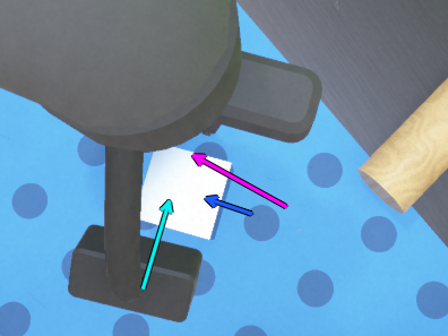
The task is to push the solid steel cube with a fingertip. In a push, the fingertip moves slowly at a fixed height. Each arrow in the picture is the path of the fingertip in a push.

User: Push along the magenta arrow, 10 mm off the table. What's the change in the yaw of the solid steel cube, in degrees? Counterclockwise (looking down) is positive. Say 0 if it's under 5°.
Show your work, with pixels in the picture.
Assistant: The push goes from (285, 206) to (194, 155).
In the picture, it goes mostly left.
The center of mass is at (186, 192).
The push's line passes above the center of mass.
Pushing left, above the center of mass, turns it counterclockwise.
Answer: 50
